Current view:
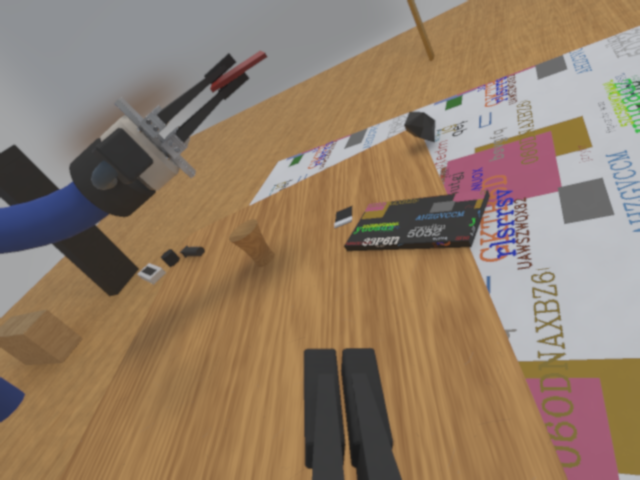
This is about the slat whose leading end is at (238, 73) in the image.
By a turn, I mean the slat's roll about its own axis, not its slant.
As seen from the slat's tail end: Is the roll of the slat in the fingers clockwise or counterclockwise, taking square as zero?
counterclockwise

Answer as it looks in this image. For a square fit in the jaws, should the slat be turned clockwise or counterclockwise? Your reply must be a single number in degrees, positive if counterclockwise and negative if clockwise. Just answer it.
8

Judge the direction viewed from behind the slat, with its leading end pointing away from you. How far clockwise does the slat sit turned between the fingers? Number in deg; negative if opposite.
-8

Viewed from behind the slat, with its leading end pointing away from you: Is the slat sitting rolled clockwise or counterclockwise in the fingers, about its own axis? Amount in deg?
8 degrees counterclockwise

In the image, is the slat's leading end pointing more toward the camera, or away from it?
toward
